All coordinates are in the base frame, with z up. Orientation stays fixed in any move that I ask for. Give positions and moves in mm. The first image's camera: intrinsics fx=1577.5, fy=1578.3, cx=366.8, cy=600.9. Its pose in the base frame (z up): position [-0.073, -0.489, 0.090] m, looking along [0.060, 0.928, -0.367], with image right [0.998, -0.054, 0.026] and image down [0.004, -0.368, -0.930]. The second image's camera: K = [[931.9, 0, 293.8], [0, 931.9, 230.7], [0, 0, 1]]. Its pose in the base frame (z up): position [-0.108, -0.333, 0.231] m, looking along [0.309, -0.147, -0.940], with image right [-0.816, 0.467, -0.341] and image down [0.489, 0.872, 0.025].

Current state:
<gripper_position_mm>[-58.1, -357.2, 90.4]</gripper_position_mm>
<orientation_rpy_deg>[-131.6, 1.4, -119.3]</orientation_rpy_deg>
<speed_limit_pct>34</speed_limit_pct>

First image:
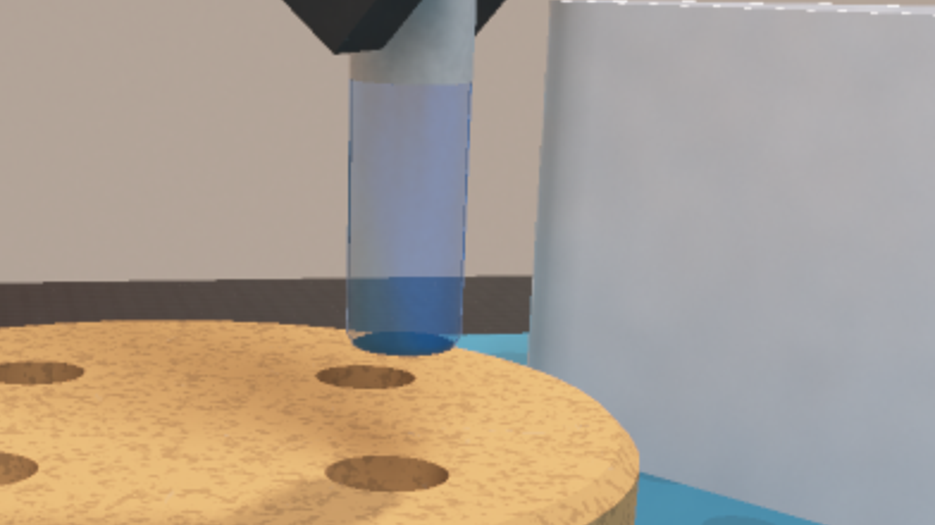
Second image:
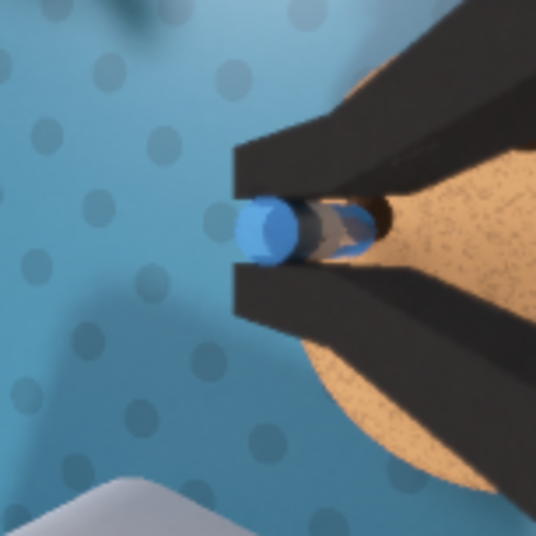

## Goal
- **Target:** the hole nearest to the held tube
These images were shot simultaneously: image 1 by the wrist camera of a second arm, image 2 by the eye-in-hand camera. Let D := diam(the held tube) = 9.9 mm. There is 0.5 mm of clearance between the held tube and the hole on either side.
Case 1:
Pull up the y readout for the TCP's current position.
-357.2 mm

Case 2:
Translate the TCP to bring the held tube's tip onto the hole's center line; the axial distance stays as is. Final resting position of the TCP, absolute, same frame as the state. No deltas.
[-59.3, -359.4, 90.4]
